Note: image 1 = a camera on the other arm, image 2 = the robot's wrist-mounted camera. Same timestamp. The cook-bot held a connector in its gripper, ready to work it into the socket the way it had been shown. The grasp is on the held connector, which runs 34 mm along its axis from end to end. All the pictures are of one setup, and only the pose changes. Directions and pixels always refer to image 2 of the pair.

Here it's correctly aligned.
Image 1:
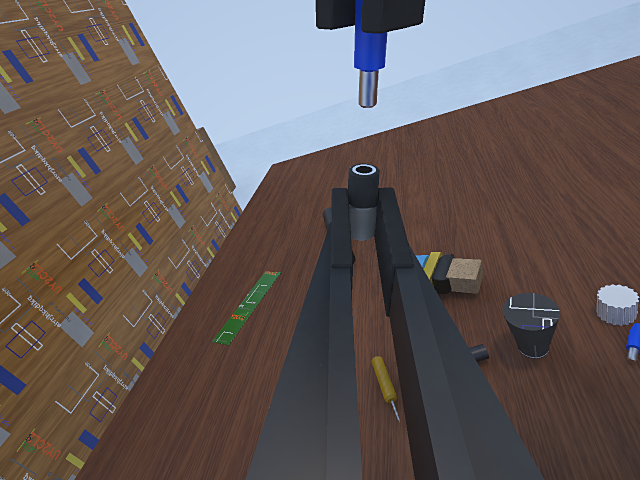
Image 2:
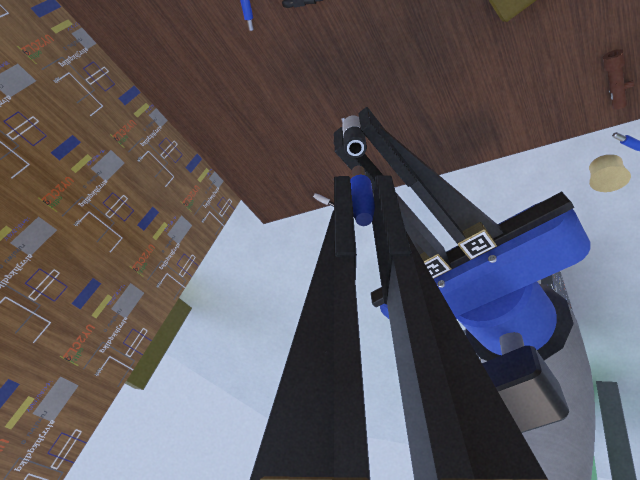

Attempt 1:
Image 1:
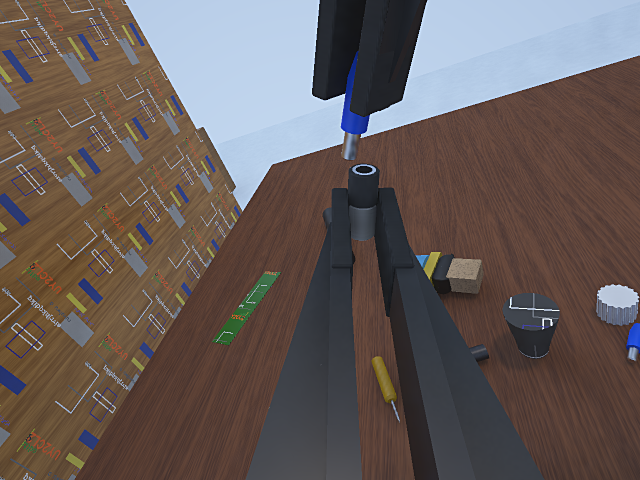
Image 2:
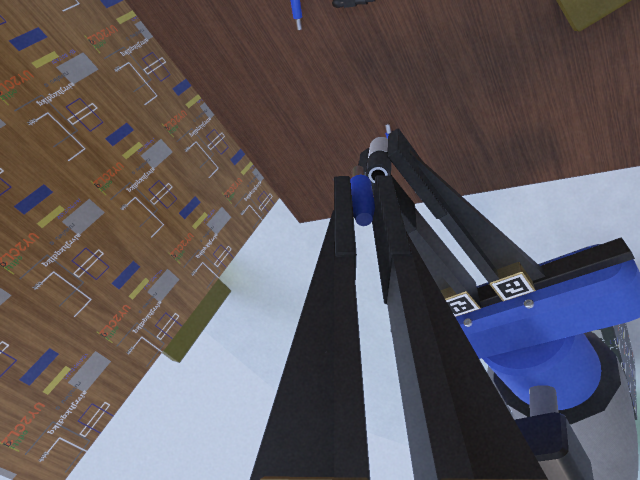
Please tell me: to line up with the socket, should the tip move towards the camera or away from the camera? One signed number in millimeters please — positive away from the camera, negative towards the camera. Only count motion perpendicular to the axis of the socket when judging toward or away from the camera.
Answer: +1.8

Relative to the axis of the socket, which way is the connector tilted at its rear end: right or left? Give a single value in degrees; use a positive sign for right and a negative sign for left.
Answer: +9

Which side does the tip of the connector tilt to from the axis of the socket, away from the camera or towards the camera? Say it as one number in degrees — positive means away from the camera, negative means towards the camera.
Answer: +1
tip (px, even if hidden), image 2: (358, 170)
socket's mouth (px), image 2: (378, 175)
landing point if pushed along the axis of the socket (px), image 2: (358, 169)
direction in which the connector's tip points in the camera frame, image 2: [0.02, -0.64, 0.77]

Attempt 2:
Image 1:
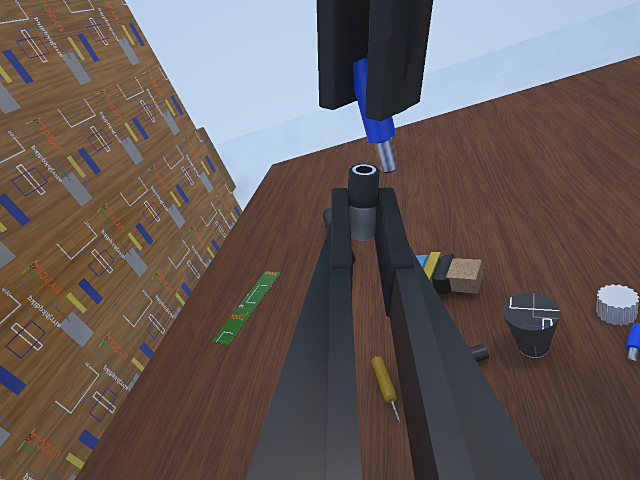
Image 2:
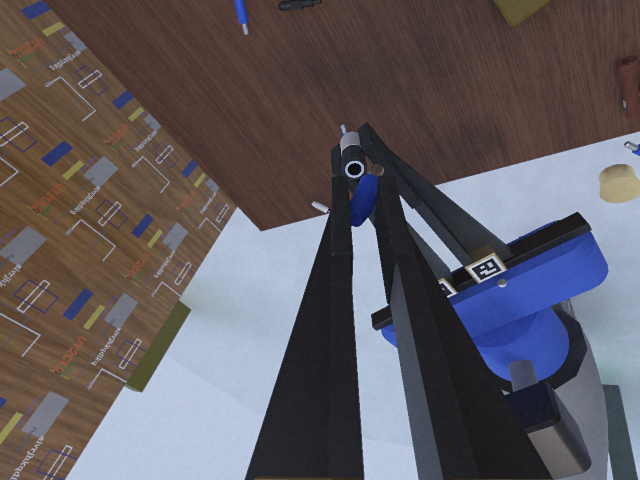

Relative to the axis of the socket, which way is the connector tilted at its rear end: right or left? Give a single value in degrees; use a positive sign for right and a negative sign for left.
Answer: -19

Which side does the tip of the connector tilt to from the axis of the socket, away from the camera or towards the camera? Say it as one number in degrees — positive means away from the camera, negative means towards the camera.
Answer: 0
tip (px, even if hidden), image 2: (377, 168)
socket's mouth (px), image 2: (354, 169)
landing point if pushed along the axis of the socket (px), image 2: (377, 166)
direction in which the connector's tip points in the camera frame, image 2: [0.34, -0.65, 0.68]

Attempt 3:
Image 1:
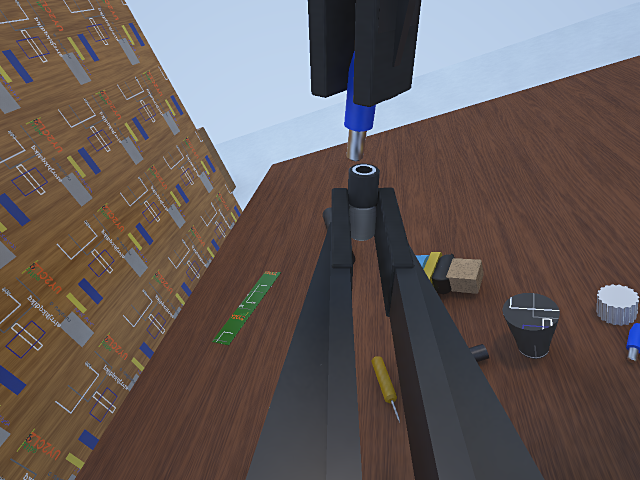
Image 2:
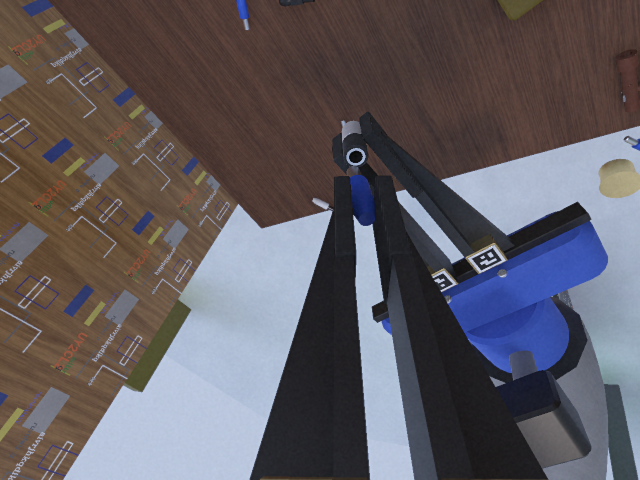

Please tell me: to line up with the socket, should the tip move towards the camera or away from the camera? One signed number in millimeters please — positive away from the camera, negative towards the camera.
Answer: -3.5

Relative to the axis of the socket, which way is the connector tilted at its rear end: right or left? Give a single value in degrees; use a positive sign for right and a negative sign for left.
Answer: +5
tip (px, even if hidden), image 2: (352, 170)
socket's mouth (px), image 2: (355, 156)
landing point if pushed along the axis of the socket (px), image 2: (352, 165)
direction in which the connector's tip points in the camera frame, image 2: [-0.07, -0.63, 0.77]

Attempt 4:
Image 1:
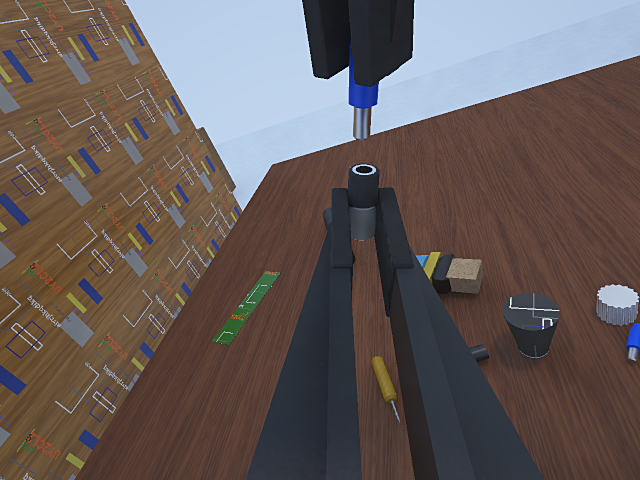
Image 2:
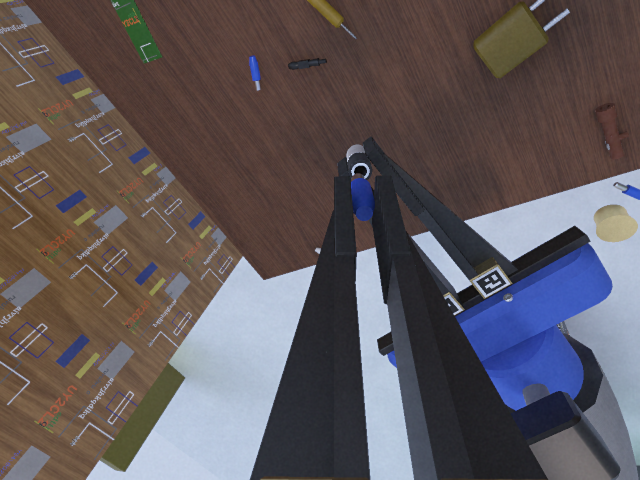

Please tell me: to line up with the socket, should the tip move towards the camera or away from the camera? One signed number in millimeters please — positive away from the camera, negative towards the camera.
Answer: +0.6

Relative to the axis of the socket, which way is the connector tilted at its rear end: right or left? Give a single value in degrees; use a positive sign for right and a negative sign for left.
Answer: 0

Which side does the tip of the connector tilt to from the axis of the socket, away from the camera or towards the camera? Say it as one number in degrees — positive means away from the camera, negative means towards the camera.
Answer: 0
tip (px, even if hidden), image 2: (357, 179)
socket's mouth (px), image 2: (360, 171)
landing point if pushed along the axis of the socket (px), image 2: (356, 171)
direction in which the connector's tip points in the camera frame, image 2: [0.03, -0.49, 0.87]

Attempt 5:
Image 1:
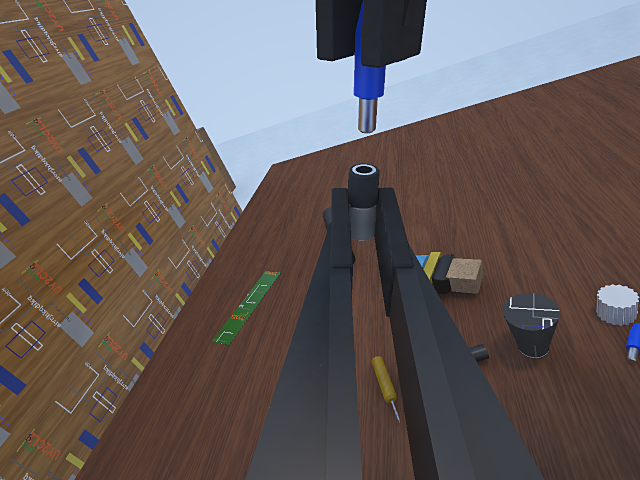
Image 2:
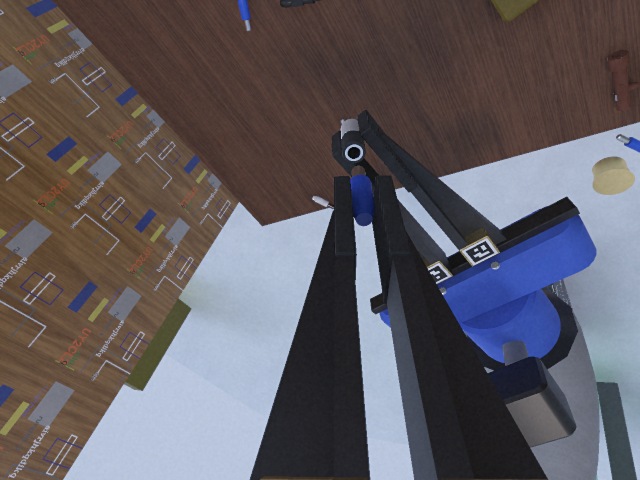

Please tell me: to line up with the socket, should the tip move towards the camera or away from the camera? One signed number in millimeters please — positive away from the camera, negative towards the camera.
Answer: -1.3

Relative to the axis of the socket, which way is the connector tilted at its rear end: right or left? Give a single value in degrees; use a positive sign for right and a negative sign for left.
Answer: 0

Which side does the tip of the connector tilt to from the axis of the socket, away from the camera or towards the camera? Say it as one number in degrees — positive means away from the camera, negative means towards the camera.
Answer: 0
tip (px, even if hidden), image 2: (358, 170)
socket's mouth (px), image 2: (354, 152)
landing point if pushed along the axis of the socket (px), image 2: (356, 155)
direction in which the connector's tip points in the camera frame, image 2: [0.02, -0.64, 0.77]
